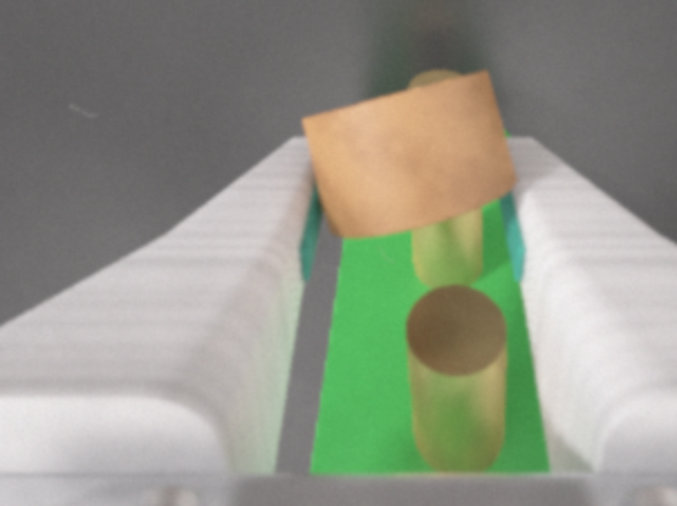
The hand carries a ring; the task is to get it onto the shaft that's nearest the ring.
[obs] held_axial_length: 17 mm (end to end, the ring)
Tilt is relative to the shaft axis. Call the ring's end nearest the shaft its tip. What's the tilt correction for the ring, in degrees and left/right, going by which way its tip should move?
12° left
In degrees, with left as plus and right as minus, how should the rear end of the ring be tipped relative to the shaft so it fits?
-12°
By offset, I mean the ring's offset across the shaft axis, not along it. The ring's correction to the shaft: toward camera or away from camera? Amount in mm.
Toward camera, 7.6 mm.
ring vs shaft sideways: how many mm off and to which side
4.1 mm, left
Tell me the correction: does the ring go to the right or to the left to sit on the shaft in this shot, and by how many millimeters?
To the right, 4.1 millimeters
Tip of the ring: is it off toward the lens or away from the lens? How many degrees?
Toward the lens, 31°
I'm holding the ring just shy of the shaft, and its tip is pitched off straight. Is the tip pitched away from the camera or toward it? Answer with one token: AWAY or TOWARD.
TOWARD
